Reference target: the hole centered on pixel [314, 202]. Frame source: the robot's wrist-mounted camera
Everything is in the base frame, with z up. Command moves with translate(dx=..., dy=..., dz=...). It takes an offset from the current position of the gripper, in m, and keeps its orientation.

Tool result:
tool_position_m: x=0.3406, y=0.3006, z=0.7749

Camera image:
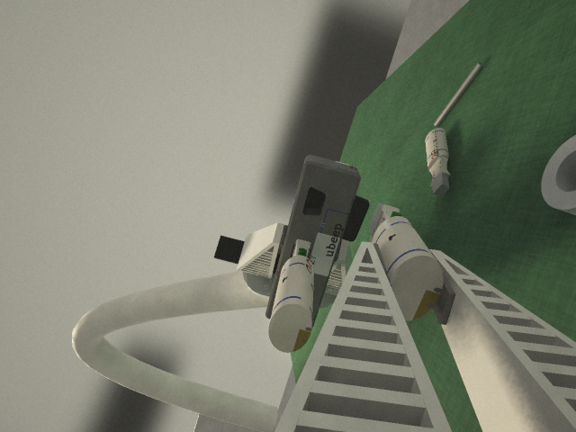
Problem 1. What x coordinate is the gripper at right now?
0.3406 m
